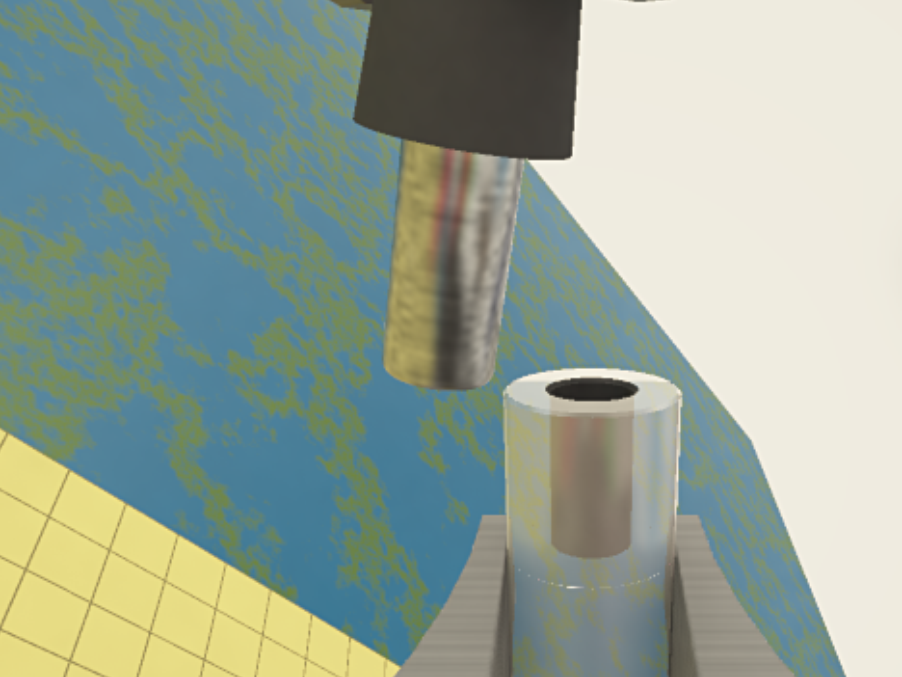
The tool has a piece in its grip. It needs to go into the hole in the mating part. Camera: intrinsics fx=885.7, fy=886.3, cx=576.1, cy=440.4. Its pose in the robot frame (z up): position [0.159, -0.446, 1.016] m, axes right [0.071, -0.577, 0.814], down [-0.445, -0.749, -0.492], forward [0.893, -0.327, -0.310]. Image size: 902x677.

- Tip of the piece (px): [437, 370]
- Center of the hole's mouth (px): [592, 388]
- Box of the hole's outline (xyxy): [550, 378, 634, 400]
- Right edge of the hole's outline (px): [633, 388]
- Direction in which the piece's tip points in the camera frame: [-0.17, 0.90, 0.41]
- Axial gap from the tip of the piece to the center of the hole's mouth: 8 mm
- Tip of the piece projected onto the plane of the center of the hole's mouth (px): [442, 463]
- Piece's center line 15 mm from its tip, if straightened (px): [428, 183]
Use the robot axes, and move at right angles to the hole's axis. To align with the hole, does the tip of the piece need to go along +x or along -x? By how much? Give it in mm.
25 mm +x
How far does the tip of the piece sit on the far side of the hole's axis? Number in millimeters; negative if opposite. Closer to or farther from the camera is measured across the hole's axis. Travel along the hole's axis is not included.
-24
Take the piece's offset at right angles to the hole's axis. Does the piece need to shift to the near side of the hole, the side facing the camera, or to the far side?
far
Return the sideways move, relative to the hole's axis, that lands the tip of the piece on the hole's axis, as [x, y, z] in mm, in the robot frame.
[25.5, -9.6, 7.4]
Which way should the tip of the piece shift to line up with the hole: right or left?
Right
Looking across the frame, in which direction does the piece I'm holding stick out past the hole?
To the left.
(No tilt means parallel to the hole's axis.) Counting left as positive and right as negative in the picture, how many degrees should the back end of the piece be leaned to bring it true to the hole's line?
9.5°
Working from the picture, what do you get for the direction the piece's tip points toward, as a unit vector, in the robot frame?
[-0.04, -0.71, -0.71]
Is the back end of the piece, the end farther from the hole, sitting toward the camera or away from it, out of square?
Toward the camera
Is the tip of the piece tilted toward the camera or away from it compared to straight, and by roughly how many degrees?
Away from the camera, 6.8°
